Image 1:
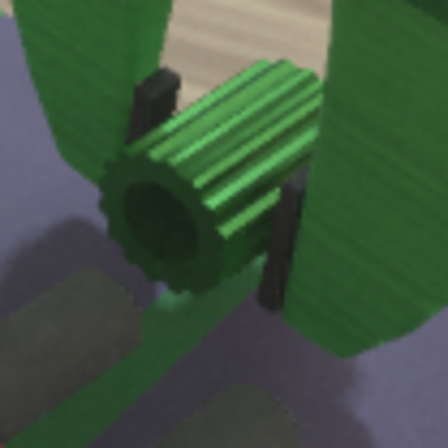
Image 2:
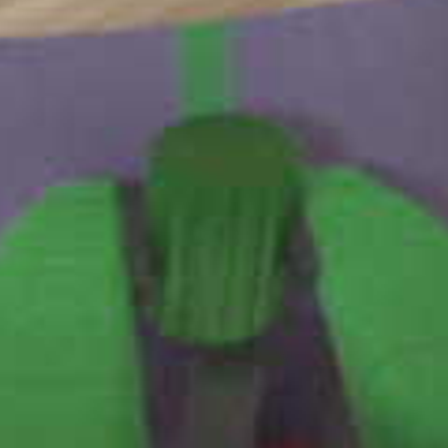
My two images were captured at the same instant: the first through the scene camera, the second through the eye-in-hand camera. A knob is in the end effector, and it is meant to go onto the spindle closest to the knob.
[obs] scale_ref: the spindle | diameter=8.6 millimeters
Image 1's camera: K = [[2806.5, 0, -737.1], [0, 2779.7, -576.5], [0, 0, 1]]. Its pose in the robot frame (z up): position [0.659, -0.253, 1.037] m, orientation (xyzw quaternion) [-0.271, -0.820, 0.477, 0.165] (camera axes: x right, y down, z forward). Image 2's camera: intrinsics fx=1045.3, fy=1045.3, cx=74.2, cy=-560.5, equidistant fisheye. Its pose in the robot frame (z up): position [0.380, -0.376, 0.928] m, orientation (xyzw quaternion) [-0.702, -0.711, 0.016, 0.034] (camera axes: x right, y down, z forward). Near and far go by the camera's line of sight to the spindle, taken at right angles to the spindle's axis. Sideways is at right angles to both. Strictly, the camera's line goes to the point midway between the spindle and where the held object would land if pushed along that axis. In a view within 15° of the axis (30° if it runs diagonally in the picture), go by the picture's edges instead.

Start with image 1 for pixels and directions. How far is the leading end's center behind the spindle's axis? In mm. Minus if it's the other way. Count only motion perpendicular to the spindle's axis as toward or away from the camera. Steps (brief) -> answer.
Image 1: leading end at (160, 223), spindle at (113, 304)
Image 2: leading end at (209, 301), spindle at (228, 352)
Let g be the gap along the axis, d the offset away from image 1's camera, and s the offset downward in image 1
s ≈ -3.5 mm
In image 1 it looks 8.4 mm out along the axis: 0.78 g - 0.62 d = 8.4
In image 2 it looks 6.0 mm out along the axis: 0.7 g + 0.55 d + 0.46 s = 6.0
Solving: g = 10.8 mm, d = 0.1 mm
So: 0.1
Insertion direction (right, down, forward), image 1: [-0.80, 0.29, -0.53]
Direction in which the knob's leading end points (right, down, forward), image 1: [-0.80, 0.28, -0.53]
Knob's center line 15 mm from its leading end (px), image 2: (218, 204)
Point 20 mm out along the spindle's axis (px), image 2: (242, 233)
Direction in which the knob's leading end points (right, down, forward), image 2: [-0.01, 1.00, -0.07]
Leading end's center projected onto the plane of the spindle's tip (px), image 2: (202, 362)
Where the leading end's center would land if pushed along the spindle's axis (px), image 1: (88, 272)
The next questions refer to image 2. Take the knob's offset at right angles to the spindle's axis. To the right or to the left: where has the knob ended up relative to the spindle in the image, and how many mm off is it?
To the left, 2.8 mm
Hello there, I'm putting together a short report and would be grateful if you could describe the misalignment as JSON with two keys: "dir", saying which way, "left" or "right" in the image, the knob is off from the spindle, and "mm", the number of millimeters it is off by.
{"dir": "left", "mm": 2.8}
